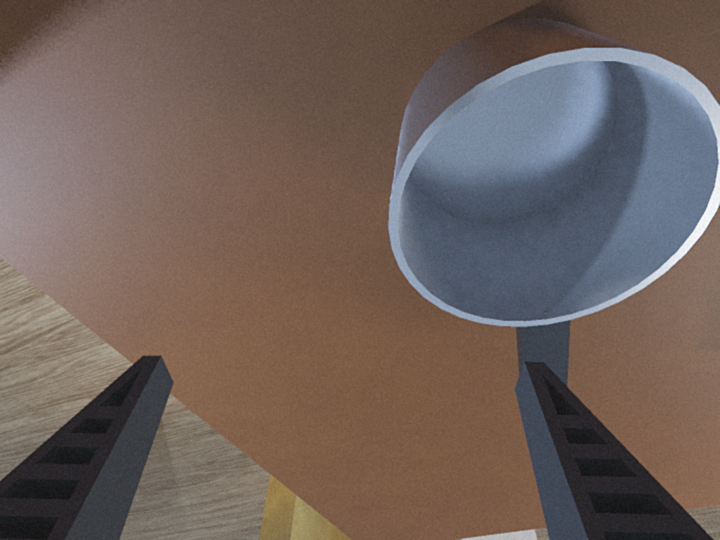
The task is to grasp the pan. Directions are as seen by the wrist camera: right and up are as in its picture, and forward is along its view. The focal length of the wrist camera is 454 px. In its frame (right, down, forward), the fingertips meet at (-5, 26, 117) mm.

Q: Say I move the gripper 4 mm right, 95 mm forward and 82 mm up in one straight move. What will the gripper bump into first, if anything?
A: Nothing

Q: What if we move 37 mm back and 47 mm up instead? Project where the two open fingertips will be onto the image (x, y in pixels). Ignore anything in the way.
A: (82, 155) and (592, 158)
